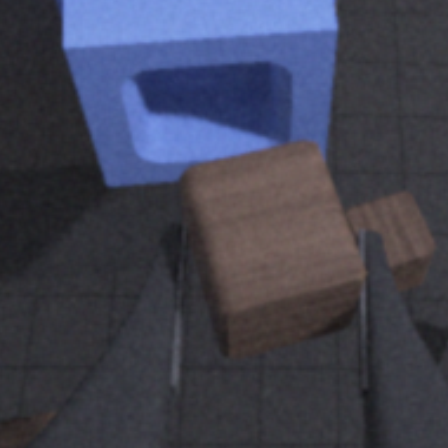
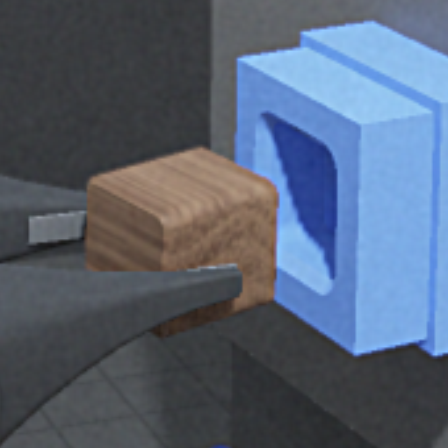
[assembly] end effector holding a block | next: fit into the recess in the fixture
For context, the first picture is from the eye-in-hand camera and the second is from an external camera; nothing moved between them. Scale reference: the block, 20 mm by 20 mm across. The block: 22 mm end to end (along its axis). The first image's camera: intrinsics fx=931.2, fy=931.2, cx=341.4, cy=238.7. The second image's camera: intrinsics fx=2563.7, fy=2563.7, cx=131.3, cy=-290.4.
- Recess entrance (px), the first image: x=211, y=115
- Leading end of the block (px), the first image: x=248, y=185
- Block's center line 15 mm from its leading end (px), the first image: x=277, y=274
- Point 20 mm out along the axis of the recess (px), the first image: x=222, y=232
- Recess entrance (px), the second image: x=294, y=201
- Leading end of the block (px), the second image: x=238, y=223
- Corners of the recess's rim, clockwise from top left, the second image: x=261, y=119, x=331, y=159, x=328, y=287, x=259, y=242
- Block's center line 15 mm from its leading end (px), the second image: x=161, y=246
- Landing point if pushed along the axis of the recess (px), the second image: x=309, y=210
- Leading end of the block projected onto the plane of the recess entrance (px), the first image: x=239, y=112

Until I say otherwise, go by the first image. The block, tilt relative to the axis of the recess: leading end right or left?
Left

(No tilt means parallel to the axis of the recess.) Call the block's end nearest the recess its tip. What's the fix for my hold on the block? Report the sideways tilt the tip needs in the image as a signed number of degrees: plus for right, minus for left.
10°

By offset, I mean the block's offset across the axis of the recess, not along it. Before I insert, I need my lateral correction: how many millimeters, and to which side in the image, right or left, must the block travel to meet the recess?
4 mm, left

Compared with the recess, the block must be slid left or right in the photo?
Left

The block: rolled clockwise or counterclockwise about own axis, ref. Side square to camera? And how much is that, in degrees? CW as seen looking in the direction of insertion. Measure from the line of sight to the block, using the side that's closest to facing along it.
Clockwise, 10°
